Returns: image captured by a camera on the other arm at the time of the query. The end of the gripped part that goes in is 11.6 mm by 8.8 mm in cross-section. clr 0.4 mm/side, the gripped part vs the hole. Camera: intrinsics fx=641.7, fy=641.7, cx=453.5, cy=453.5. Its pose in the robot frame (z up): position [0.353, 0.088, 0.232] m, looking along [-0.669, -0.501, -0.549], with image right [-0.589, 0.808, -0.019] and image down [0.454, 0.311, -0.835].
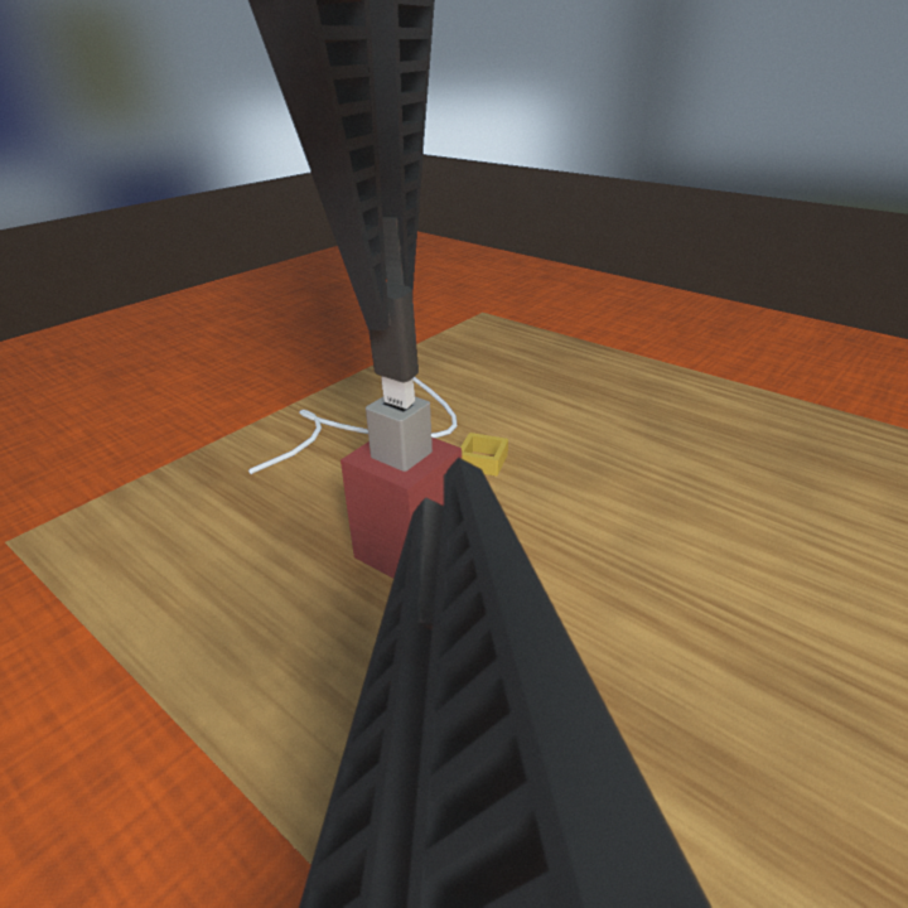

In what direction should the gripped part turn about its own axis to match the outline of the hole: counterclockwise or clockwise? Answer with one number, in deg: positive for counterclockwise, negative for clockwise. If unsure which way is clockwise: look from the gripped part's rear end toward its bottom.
-6
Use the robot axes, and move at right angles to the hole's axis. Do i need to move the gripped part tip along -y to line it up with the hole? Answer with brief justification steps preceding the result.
Move right ≈ -0.9 mm, along [-0.67, 0.74, 0.00]
Move to the far side ≈ 1.2 mm, along [-0.74, -0.67, 0.00]
y: -0.9 × 0.74 + 1.2 × -0.67 = -1.5 mm
So: yes
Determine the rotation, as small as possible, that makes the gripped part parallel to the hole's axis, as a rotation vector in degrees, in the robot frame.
[3, -6, 0]
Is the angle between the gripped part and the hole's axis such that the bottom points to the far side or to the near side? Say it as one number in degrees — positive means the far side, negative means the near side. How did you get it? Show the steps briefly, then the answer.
If it were straight, the gripped part would be seen about 62° from end-on
It's seen about 55° from end-on
Its rear end leans 62 - 55 = 7° to the near side, so its bottom points to the far side
So: 7
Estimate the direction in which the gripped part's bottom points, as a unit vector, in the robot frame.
[-0.10, -0.06, -0.99]
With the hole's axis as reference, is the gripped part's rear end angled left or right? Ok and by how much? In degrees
2 degrees left
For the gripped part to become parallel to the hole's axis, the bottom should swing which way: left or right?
left
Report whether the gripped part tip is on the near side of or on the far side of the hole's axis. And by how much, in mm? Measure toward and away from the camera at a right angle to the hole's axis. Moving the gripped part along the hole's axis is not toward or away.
1.2 mm to the near side
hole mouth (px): (397, 404)
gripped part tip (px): (399, 401)
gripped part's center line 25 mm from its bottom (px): (394, 352)
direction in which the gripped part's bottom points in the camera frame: [0.04, 0.76, 0.64]
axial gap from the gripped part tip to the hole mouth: 2.1 mm
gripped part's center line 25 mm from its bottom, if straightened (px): (395, 348)
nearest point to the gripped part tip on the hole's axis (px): (397, 400)
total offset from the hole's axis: 1.5 mm
